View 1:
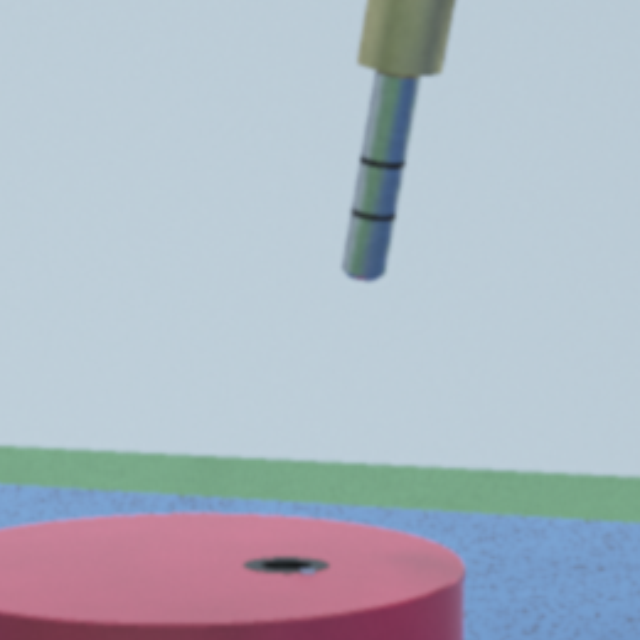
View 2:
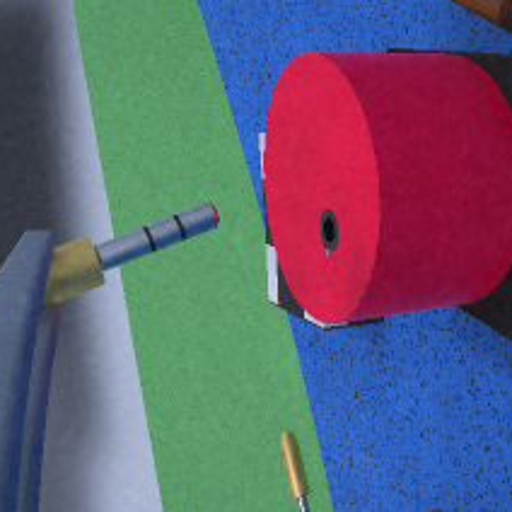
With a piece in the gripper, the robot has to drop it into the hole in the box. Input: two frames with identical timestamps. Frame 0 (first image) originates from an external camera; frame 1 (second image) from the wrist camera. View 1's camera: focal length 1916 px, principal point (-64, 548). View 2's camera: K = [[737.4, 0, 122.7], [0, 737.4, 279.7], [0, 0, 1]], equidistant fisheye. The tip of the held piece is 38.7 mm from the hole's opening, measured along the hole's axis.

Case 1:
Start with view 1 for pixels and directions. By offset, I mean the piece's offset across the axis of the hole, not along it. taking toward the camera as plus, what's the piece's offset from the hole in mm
-19 mm
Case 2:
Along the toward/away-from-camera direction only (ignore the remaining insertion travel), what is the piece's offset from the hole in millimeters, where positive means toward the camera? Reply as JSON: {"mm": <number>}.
{"mm": -19}
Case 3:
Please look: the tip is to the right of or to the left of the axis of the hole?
right
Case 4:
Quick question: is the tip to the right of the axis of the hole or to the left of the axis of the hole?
right
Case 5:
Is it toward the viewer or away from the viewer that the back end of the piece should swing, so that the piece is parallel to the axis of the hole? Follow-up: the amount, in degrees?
12° away
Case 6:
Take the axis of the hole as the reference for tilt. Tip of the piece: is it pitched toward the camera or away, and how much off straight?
Away, 12°
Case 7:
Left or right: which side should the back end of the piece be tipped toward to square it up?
Left
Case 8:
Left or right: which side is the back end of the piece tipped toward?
Right
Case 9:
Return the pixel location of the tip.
(362, 276)
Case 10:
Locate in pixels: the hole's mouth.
(286, 565)
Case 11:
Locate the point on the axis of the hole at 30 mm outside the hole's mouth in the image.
(286, 350)
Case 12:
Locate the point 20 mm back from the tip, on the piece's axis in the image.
(386, 139)
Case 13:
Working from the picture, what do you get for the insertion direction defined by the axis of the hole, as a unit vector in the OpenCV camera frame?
[0.03, 0.98, 0.19]
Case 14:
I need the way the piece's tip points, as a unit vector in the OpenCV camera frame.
[-0.08, 0.91, 0.42]
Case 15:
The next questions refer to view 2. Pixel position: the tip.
(215, 213)
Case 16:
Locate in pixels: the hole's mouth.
(329, 230)
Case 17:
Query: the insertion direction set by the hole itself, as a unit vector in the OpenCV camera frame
[0.98, -0.11, 0.16]
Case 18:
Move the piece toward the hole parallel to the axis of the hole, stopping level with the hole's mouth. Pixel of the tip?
(361, 200)
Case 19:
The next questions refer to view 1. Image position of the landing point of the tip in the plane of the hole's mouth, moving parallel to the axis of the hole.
(360, 539)
